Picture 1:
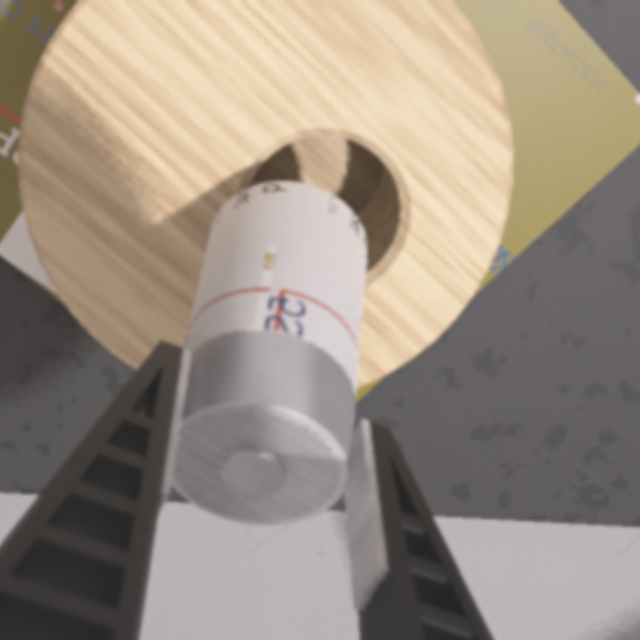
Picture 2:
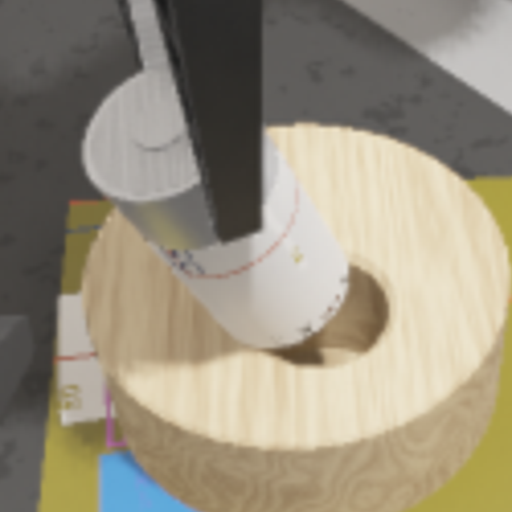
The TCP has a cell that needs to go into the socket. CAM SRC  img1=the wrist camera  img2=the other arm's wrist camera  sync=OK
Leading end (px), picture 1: (288, 246)
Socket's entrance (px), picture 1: (322, 217)
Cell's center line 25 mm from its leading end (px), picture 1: (275, 327)
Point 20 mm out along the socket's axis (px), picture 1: (327, 251)
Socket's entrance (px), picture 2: (318, 305)
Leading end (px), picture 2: (282, 286)
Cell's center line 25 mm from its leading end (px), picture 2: (239, 229)
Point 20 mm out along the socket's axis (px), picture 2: (314, 249)
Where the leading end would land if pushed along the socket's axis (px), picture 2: (283, 300)
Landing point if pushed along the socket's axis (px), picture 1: (287, 237)

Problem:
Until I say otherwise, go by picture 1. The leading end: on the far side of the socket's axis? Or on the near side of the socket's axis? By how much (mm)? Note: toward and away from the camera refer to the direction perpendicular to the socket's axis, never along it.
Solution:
3.6 mm to the far side

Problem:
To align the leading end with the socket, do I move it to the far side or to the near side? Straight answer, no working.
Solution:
Near side

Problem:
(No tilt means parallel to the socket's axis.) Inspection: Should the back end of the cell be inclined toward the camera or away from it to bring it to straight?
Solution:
The back end should be inclined 17° toward the camera.

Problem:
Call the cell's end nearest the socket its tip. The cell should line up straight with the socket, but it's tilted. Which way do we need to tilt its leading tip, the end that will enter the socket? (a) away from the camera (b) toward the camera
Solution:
a

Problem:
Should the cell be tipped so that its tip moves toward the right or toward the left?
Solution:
Its tip should move toward the left.

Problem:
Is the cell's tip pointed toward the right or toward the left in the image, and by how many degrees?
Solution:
Toward the right, 9°

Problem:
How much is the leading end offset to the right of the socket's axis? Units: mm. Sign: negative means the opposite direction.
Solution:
-7.7

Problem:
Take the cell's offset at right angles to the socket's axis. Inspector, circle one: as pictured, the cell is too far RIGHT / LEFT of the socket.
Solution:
Left
